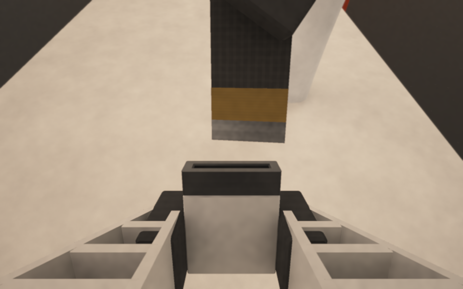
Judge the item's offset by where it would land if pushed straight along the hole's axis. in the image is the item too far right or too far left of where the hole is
too far right

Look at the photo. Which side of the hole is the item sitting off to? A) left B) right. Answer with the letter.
B
